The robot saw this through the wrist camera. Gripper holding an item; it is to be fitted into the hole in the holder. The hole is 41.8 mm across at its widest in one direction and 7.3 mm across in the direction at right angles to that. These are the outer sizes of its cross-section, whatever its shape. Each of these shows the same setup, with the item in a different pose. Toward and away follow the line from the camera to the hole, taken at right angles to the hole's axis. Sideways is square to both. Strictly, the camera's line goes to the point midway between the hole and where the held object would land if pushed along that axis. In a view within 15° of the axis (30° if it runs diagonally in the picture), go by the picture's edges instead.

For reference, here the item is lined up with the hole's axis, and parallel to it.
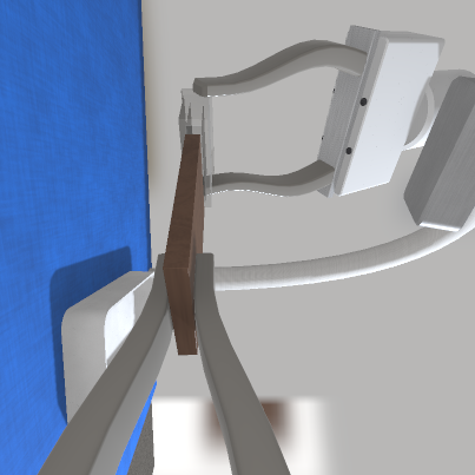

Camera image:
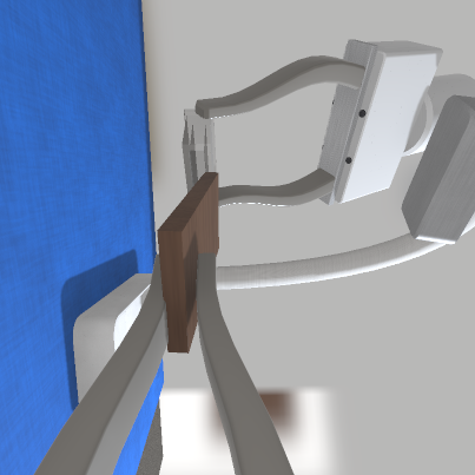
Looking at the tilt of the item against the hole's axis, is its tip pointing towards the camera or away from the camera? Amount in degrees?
18° away

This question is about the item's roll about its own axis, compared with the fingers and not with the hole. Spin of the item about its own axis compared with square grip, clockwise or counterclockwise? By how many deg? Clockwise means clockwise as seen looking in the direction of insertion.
1° clockwise

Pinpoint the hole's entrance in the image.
[199, 187]

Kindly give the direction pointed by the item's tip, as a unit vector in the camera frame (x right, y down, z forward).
[0.06, -0.44, 0.90]

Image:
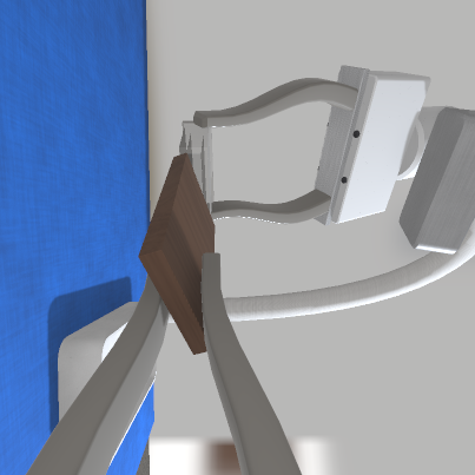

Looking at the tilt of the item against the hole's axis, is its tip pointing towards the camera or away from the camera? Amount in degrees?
3° away

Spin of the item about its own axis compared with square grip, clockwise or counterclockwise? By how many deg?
18° counterclockwise

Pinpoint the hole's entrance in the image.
[196, 193]

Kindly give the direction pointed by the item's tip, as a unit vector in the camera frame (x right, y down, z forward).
[-0.05, -0.57, 0.82]

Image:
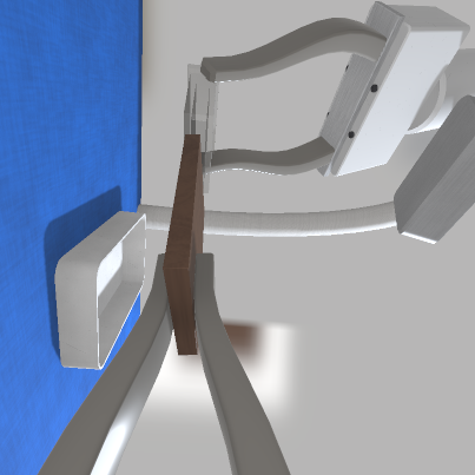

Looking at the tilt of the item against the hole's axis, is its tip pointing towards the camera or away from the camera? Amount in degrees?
13° away

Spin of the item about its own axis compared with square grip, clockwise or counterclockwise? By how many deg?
0°

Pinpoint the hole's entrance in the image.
[197, 157]

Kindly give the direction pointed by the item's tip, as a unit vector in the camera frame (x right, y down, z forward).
[-0.05, -0.69, 0.73]

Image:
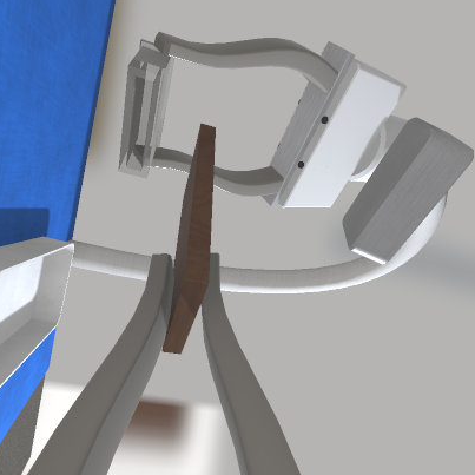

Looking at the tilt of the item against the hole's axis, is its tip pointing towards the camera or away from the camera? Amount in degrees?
5° towards

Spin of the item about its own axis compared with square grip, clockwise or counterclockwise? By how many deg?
16° clockwise

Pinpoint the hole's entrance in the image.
[138, 128]

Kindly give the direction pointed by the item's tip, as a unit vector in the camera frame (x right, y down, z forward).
[-0.02, -0.75, 0.66]

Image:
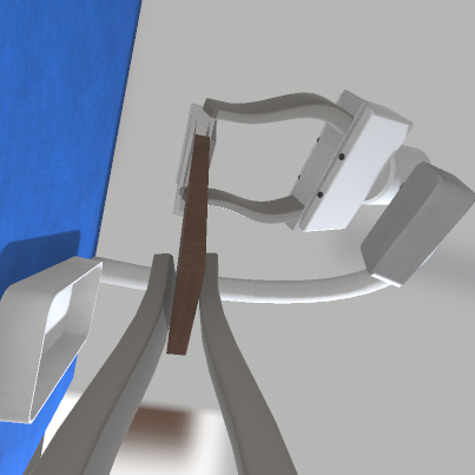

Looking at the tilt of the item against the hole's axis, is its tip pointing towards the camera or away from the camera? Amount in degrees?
1° towards

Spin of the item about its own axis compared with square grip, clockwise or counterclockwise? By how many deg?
12° clockwise

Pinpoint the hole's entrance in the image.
[193, 180]

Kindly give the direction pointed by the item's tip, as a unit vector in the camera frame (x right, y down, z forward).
[-0.05, -0.69, 0.73]

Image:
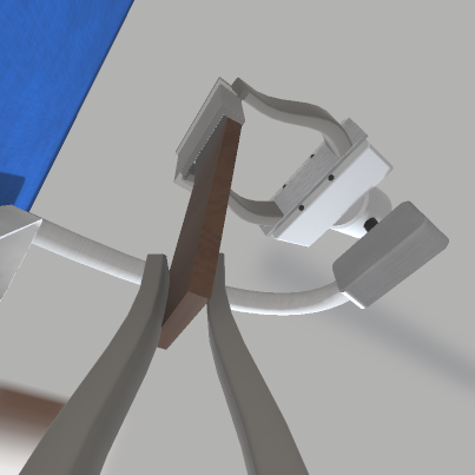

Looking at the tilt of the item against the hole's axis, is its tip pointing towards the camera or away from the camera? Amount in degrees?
11° towards

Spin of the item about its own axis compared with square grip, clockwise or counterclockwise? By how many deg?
25° clockwise

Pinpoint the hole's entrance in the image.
[207, 153]

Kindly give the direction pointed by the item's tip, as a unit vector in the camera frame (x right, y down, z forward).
[0.10, -0.79, 0.60]
